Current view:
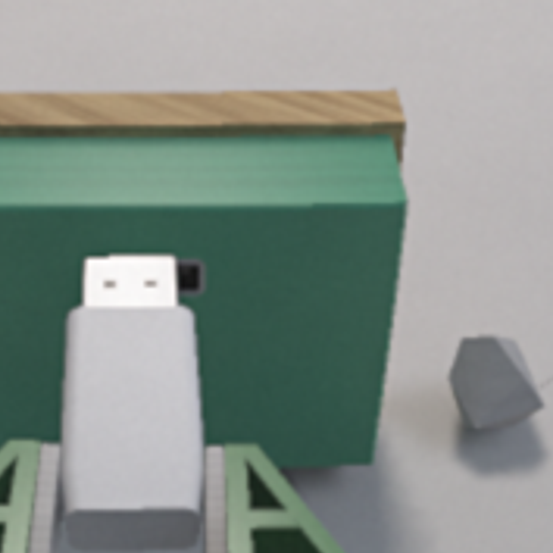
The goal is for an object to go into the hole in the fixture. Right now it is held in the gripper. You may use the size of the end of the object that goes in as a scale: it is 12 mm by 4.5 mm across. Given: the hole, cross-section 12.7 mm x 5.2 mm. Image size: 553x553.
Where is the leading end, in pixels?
(130,270)
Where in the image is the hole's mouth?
(155,277)
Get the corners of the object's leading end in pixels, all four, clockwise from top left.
(84,257), (174,256), (174,282), (85,283)
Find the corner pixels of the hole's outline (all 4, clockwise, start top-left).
(111,263), (200,263), (199,291), (112,291)
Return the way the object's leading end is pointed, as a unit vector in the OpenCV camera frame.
[-0.02, -0.43, 0.90]
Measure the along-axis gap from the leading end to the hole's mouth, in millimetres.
9.1 mm
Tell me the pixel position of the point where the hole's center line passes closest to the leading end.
(154,318)
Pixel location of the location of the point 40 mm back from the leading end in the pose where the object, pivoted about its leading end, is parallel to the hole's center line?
(118,494)
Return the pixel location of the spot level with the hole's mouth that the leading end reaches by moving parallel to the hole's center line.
(132,229)
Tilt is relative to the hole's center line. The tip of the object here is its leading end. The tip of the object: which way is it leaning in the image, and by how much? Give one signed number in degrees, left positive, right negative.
2°
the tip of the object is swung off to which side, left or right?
left
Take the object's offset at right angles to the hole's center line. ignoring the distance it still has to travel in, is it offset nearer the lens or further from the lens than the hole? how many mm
nearer the lens, 8.5 mm
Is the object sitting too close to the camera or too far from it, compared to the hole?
Too close
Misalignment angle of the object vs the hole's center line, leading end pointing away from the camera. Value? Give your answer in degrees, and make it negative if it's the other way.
0
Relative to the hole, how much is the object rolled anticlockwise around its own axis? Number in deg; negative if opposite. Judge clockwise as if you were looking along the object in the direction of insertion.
-1
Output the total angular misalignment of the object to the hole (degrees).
2°
